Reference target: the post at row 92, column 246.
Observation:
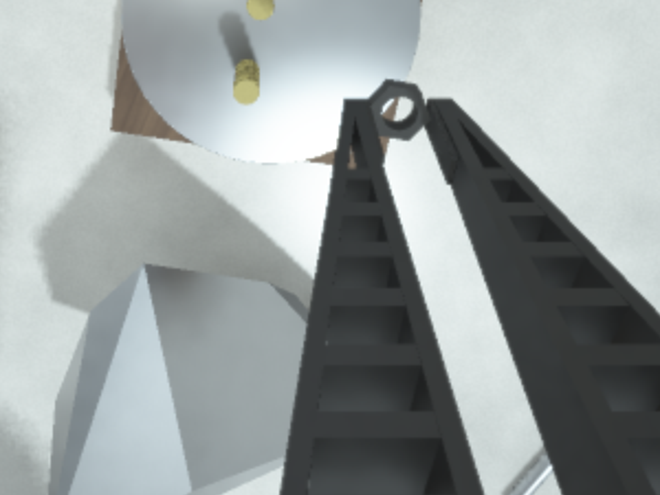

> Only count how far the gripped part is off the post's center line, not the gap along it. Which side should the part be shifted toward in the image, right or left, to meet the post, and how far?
Left, 28 mm
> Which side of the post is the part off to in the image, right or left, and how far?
Right, 28 mm
